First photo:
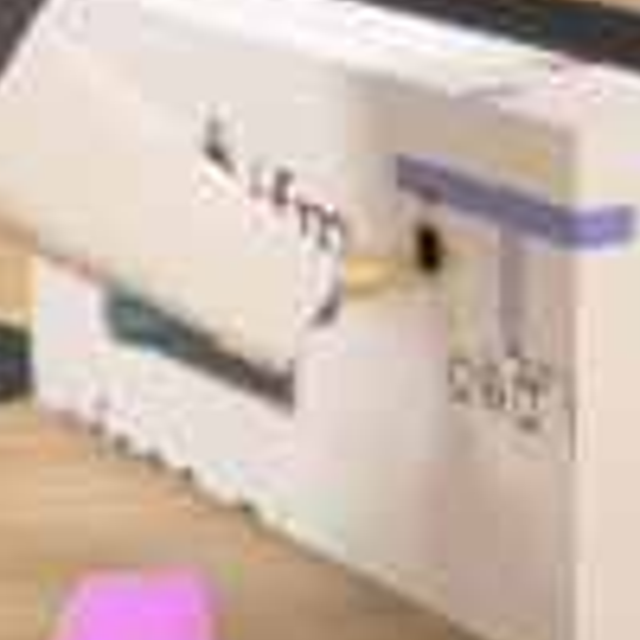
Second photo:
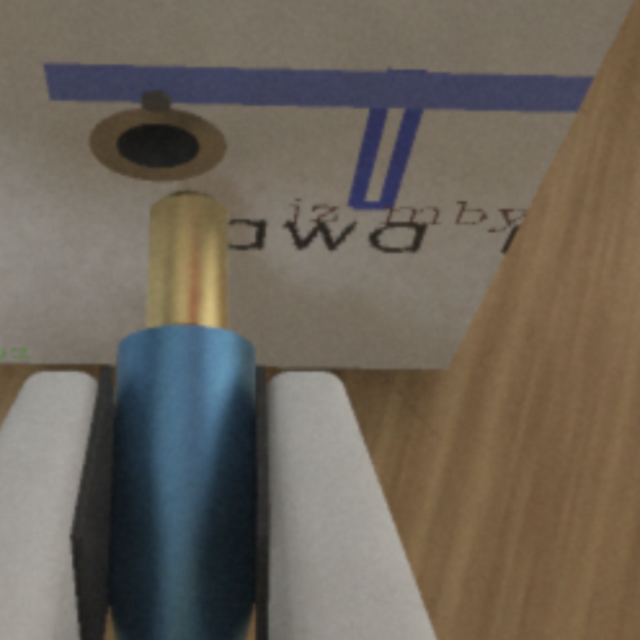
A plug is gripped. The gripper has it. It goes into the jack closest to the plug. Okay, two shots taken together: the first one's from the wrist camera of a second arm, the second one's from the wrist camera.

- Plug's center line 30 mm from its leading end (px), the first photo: (154, 310)
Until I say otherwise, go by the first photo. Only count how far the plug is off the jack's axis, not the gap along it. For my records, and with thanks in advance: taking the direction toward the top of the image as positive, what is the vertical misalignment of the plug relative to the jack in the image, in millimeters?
-1.6 mm
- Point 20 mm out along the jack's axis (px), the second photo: (149, 416)
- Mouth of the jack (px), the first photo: (429, 248)
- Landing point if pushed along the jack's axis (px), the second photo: (190, 154)
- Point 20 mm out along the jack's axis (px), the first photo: (264, 272)
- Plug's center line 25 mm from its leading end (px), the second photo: (182, 561)
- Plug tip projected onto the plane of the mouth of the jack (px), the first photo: (440, 262)
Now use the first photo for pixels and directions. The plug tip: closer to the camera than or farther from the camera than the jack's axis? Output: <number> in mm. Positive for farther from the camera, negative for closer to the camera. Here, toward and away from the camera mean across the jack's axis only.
-1.9
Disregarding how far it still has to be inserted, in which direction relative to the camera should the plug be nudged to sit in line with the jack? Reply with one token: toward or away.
away
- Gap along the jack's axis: 3.9 mm
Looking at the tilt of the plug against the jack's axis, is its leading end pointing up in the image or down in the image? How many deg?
Up, 1°
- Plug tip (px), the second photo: (189, 203)
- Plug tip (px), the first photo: (408, 267)
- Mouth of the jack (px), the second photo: (158, 145)
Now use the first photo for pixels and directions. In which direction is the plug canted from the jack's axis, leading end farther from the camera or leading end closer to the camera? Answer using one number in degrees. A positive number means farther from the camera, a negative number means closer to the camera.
0
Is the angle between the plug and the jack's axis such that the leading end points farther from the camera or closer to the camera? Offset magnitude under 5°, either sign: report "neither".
neither
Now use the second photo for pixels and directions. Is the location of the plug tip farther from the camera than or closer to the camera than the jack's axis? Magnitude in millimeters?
Farther, 1.0 mm
